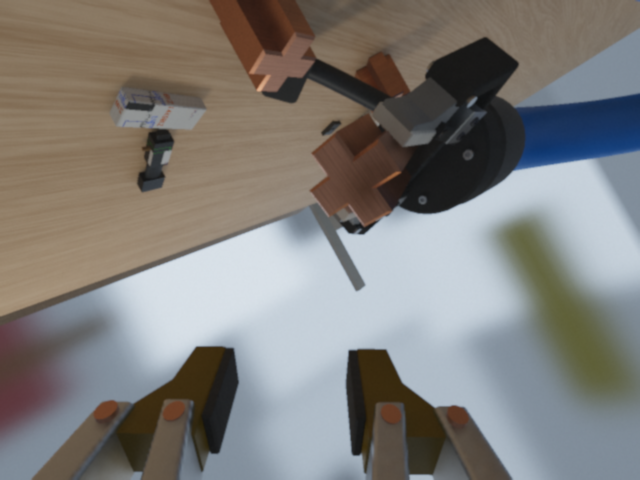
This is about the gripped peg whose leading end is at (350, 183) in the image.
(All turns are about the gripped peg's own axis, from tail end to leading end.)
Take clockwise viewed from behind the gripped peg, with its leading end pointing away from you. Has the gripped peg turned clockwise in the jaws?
No
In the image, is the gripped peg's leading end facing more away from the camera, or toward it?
Toward
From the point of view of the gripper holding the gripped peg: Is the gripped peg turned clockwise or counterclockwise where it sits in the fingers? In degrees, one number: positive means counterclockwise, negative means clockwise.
18
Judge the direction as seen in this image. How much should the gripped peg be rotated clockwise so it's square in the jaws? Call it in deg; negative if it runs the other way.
-18
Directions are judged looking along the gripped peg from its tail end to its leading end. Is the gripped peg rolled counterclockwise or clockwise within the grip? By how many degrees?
18 degrees counterclockwise
